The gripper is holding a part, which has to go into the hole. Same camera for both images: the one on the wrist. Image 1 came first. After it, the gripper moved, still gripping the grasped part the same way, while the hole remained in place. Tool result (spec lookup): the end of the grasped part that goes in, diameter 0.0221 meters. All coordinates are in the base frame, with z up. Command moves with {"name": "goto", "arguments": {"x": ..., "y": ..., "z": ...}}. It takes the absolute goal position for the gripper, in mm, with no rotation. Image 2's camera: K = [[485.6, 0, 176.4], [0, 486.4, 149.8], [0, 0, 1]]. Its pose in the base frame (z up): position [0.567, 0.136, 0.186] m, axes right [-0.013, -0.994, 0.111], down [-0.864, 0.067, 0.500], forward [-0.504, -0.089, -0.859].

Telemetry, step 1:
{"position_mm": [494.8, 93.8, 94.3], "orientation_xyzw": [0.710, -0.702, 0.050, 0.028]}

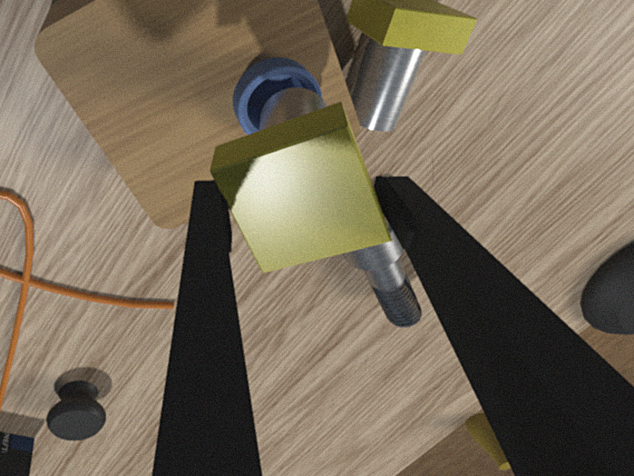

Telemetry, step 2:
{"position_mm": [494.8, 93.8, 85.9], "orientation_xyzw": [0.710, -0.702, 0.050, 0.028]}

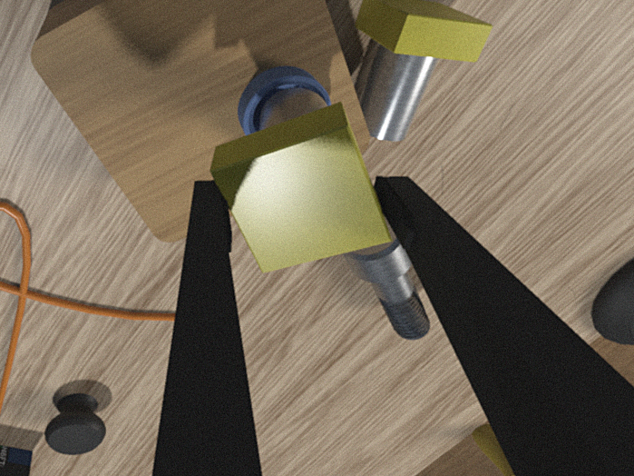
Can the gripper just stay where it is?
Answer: {"name": "goto", "arguments": {"x": 494.8, "y": 93.8, "z": 85.9}}
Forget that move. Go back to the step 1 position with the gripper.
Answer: {"name": "goto", "arguments": {"x": 494.8, "y": 93.8, "z": 94.3}}
